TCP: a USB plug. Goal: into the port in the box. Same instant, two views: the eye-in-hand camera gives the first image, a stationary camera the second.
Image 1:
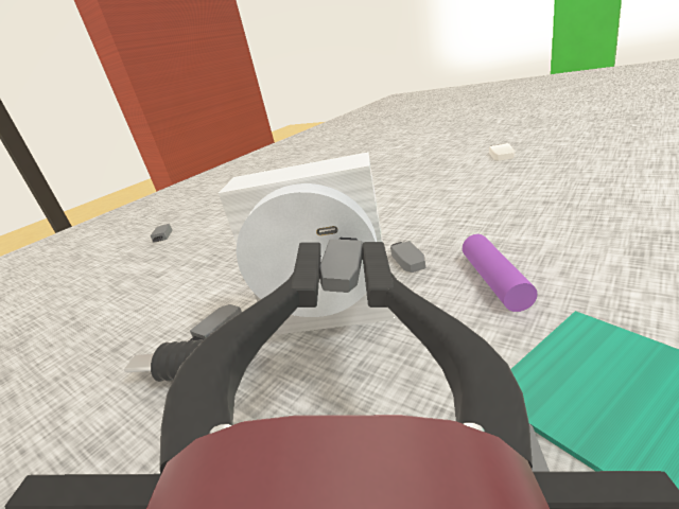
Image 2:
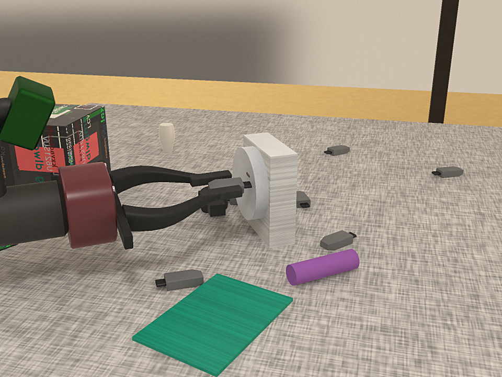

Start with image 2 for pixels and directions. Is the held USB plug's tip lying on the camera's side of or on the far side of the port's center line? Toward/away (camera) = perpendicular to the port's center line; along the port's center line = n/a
camera's side
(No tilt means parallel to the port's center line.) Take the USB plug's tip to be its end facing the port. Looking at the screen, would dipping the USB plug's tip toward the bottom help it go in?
No
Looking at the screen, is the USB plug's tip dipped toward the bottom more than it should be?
Yes
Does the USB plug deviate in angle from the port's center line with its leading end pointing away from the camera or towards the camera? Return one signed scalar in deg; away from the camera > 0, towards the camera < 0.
-5.4
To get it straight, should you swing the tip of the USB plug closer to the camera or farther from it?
farther
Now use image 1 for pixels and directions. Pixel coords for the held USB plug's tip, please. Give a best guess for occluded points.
(348,240)
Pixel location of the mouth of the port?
(327,230)
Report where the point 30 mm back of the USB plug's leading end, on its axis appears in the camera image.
(337,278)
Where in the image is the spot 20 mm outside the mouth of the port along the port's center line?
(322,253)
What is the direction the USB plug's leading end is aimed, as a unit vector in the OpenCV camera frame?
[0.14, -0.49, 0.86]
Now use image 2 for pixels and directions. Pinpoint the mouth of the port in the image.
(248,174)
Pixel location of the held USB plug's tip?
(250,184)
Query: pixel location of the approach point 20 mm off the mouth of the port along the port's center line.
(224,177)
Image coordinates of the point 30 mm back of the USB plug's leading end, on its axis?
(214,187)
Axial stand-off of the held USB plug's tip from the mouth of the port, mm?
0.5 mm
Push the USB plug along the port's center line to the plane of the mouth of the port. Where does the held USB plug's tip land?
(251,184)
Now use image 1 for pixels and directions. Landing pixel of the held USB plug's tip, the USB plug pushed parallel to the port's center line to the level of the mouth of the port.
(348,239)
